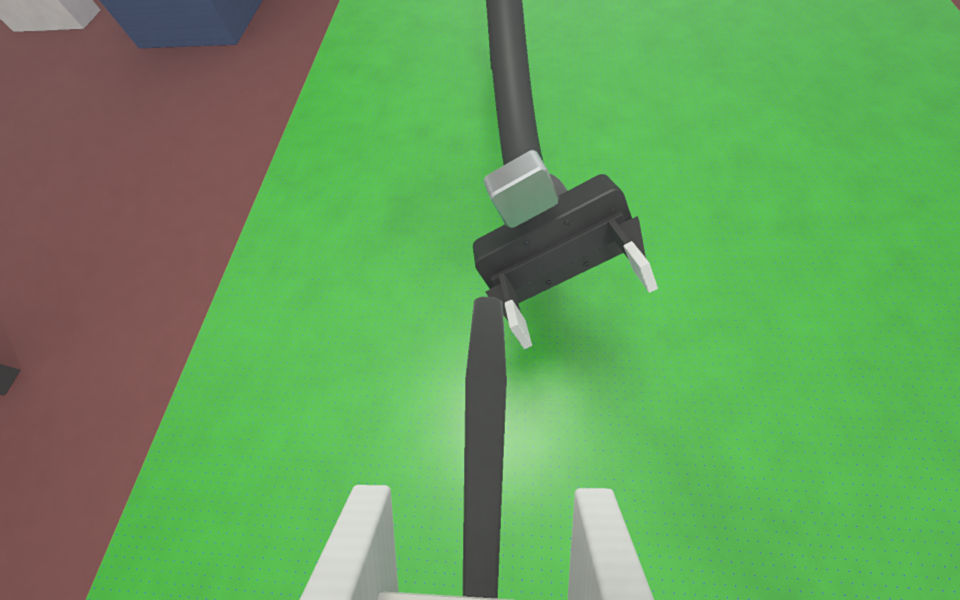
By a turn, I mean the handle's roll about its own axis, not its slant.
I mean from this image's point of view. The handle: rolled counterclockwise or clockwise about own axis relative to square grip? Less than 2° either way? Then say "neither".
Clockwise
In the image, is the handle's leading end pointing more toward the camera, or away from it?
Away
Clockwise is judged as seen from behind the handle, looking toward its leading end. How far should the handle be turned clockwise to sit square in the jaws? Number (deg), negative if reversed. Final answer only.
-5
